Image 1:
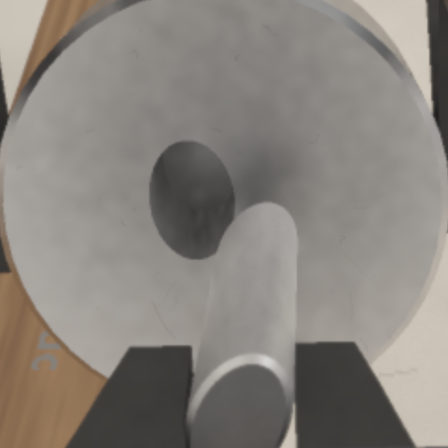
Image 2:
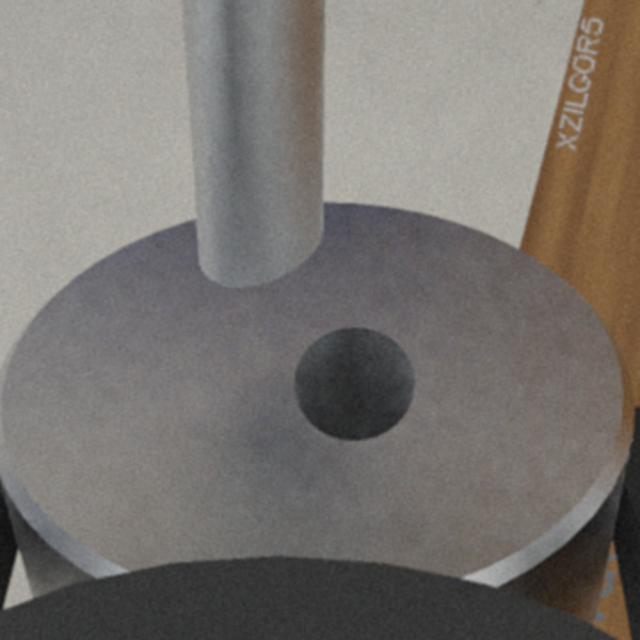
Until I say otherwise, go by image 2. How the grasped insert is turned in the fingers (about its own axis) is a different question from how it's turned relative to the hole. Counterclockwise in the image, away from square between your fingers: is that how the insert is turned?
No

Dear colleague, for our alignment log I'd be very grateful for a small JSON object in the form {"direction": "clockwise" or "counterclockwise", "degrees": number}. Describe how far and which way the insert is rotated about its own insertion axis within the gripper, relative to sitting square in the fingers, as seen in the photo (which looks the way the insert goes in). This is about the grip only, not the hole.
{"direction": "clockwise", "degrees": 23}

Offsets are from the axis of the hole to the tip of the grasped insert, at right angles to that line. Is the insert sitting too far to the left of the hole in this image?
Yes

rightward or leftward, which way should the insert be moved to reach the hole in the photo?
rightward

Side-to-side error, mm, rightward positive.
-7.5 mm

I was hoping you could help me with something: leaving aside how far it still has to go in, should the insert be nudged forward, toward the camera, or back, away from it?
forward

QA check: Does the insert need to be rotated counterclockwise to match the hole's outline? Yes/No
Yes

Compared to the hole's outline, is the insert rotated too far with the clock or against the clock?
with

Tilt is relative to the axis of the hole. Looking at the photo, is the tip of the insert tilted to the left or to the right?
To the left.

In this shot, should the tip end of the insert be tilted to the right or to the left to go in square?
It should be tilted to the right.

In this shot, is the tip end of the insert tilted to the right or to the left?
It's tilted to the left.

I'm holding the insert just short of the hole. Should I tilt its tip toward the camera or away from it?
Away from the camera.
